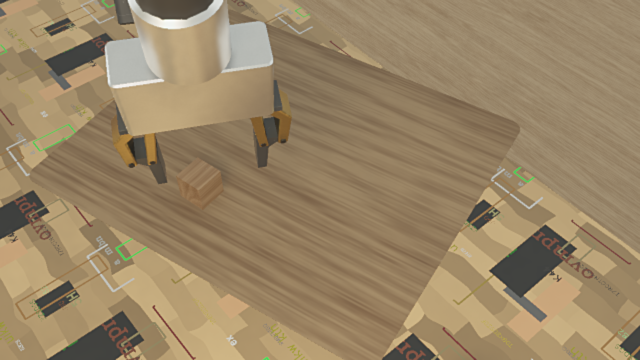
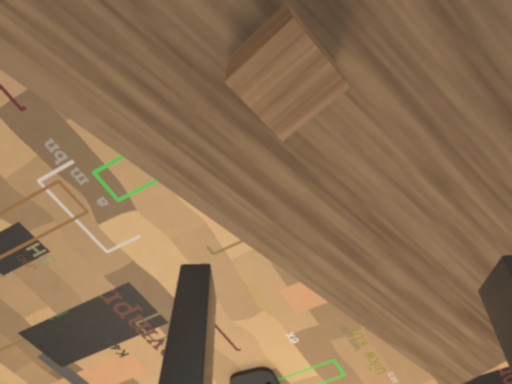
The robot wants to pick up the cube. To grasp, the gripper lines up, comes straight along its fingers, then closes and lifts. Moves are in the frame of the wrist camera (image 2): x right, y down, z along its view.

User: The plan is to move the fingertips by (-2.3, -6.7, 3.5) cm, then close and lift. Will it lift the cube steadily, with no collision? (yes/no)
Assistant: yes
